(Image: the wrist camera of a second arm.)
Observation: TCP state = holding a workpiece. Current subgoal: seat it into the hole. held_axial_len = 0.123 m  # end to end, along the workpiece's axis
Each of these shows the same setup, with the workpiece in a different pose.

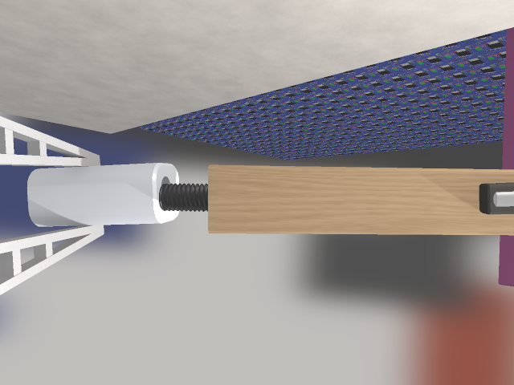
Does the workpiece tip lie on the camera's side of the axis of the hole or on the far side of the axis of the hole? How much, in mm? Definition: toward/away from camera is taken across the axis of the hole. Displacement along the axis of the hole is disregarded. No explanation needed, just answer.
4.0 mm to the camera's side
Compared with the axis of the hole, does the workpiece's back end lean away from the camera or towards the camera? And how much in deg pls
0°
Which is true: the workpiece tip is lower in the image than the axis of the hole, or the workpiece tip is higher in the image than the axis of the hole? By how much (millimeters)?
2.2 mm lower

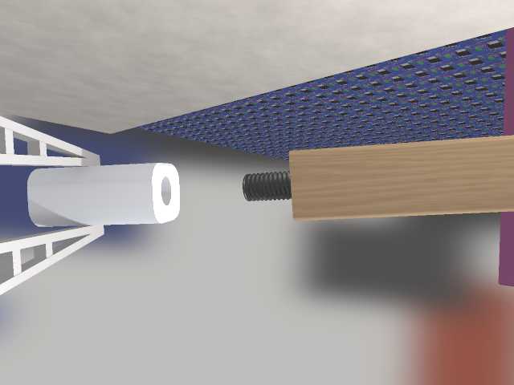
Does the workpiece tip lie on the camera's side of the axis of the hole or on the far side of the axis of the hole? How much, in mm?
0.3 mm to the far side
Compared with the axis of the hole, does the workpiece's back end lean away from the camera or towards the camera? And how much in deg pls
12° towards
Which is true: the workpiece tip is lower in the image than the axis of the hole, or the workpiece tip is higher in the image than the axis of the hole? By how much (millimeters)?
0.0 mm

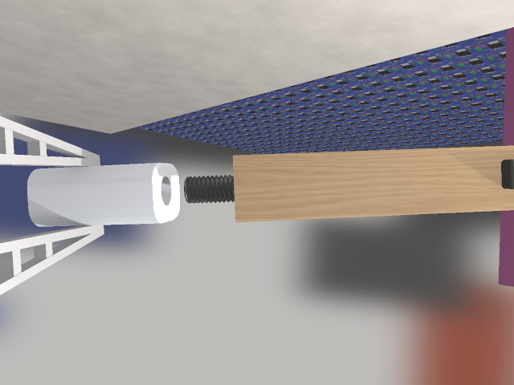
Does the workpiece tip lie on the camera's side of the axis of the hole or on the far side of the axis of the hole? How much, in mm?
0.0 mm
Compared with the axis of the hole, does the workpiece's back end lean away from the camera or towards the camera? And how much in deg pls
0°
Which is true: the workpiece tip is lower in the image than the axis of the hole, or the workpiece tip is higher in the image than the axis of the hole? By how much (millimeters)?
0.0 mm

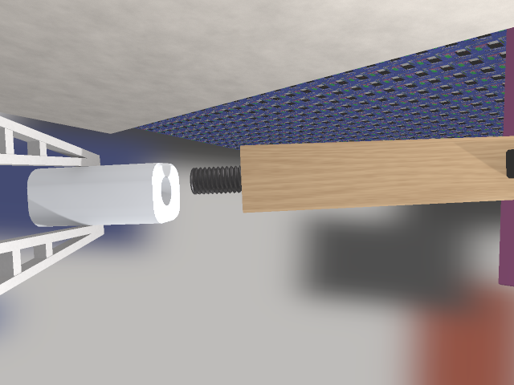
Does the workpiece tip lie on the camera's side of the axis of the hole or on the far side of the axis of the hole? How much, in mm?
0.2 mm to the camera's side
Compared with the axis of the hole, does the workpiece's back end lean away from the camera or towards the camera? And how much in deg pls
1° away
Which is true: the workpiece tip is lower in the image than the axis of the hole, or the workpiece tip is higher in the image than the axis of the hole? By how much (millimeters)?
3.1 mm higher

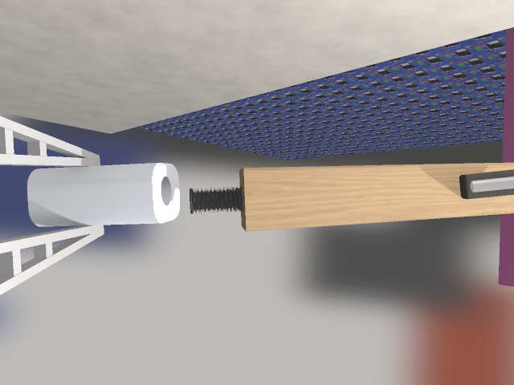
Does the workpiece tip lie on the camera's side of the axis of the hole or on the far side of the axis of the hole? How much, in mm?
2.8 mm to the far side
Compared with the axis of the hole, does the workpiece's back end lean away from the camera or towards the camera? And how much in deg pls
15° away
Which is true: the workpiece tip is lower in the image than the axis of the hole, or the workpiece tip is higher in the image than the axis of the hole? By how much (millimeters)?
4.1 mm lower

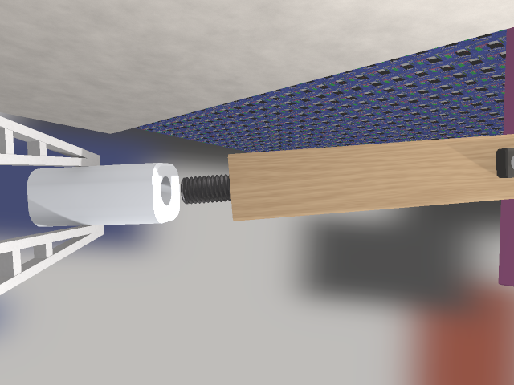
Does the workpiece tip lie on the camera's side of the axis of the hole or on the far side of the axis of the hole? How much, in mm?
0.1 mm to the far side
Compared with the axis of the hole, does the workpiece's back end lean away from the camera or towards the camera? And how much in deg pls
0°
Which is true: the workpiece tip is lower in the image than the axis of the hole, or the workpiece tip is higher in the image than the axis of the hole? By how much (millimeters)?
0.3 mm lower

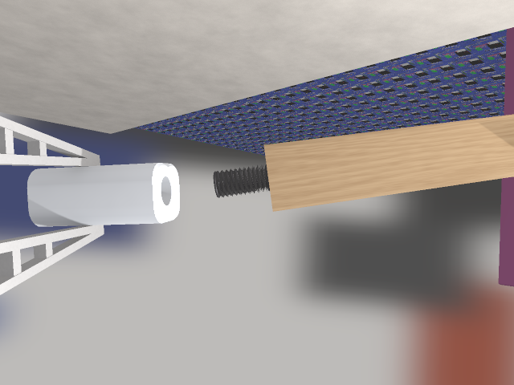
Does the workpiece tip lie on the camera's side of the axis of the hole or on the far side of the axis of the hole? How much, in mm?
0.1 mm to the camera's side
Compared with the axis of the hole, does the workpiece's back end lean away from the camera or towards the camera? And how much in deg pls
5° away
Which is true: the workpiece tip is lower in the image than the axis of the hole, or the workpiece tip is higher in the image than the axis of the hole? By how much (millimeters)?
1.6 mm higher

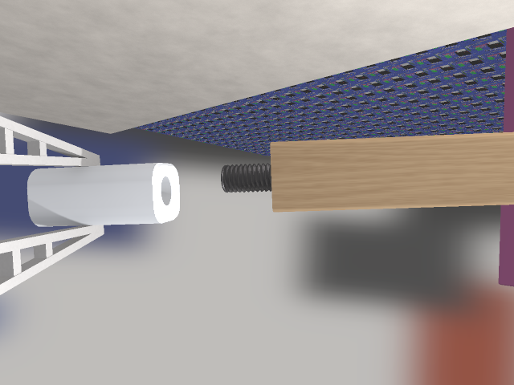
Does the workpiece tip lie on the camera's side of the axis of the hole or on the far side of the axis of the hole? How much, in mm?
1.9 mm to the camera's side
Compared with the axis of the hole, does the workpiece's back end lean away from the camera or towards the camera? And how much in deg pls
6° towards
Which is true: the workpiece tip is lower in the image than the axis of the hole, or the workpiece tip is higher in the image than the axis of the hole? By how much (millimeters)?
3.4 mm higher
